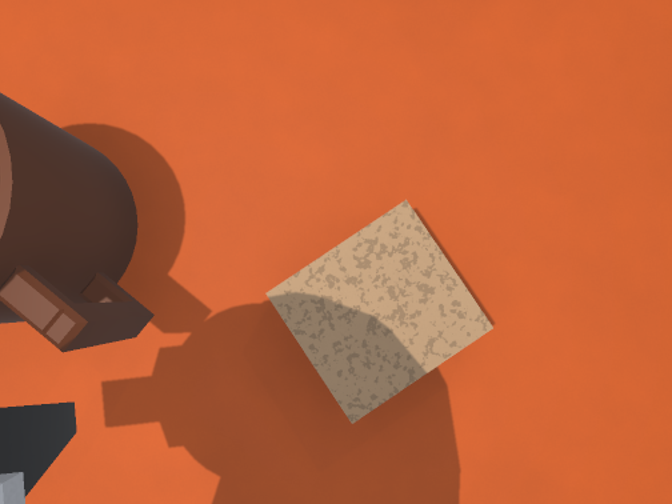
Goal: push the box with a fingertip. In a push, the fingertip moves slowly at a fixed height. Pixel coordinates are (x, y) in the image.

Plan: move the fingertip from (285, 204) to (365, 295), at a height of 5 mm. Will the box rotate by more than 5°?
No.
